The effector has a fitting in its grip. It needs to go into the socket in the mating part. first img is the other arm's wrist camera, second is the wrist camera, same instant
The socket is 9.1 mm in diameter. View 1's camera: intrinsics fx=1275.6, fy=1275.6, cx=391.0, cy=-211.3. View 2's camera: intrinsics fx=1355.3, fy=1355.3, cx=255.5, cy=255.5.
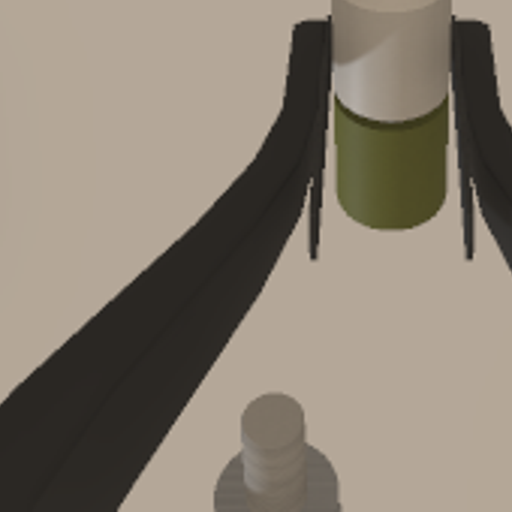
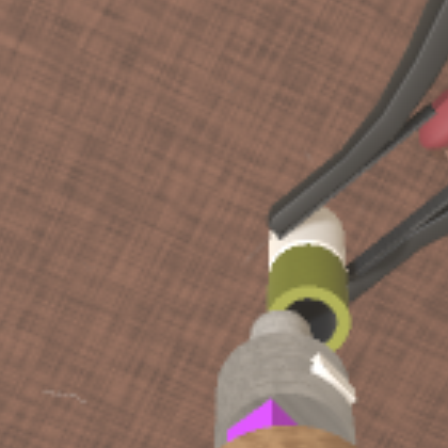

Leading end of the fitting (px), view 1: [272, 418]
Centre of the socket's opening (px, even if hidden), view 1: [391, 189]
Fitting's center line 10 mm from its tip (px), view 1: [275, 471]
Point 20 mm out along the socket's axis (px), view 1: [391, 303]
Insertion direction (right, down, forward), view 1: [0.00, -0.89, -0.45]
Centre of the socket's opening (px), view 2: [308, 323]
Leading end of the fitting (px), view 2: [280, 335]
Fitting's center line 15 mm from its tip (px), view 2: [283, 392]
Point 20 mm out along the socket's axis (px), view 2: [309, 389]
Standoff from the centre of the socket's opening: 33 mm
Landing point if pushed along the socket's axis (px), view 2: [282, 231]
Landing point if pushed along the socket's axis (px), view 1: [261, 234]

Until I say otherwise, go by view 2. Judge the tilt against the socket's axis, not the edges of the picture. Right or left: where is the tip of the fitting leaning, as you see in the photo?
left

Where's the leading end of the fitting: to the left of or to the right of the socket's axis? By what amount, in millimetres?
4 mm left

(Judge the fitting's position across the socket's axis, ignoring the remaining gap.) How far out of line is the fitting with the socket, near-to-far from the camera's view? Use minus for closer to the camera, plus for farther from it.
-17 mm
